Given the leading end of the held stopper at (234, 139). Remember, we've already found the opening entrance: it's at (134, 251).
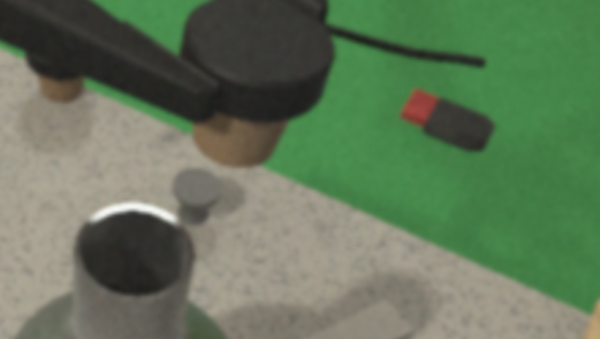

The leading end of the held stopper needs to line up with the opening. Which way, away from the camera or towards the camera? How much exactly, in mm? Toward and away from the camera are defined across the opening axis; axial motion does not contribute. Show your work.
Leading end at (234, 139), opening at (134, 251)
Gap along the axis ≈ 7.7 mm
Pushed straight in, it lands at (229, 161)
Its miss has a component of 102.3 px away from the camera
Scale that way ≈ 3.23 px/mm
Offset = 102.3 / 3.23 = 31.7 mm
Answer: towards, 31.7 mm
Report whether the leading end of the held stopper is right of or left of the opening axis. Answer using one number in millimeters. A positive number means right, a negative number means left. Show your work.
Leading end at (234, 139), opening at (134, 251)
Gap along the axis ≈ 7.7 mm
Pushed straight in, it lands at (229, 161)
Its miss has a component of 81.5 px right
Scale that way ≈ 4.26 px/mm
Offset = 81.5 / 4.26 = 19.1 mm
Answer: 19.1
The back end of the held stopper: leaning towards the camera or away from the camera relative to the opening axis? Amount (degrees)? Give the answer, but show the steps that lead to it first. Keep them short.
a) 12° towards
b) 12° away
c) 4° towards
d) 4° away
If it were straight, the held stopper would be seen about 45° from end-on
It's seen about 49° from end-on
Its back end leans 49 - 45 = 4° away from the camera, so its leading end points towards the camera
Answer: d
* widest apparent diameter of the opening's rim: 109 px
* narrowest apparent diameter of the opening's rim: 86 px
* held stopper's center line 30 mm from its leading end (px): (259, 37)
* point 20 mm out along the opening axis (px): (139, 193)
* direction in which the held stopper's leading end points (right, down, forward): [-0.09, 0.69, 0.72]
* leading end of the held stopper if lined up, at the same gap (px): (136, 230)
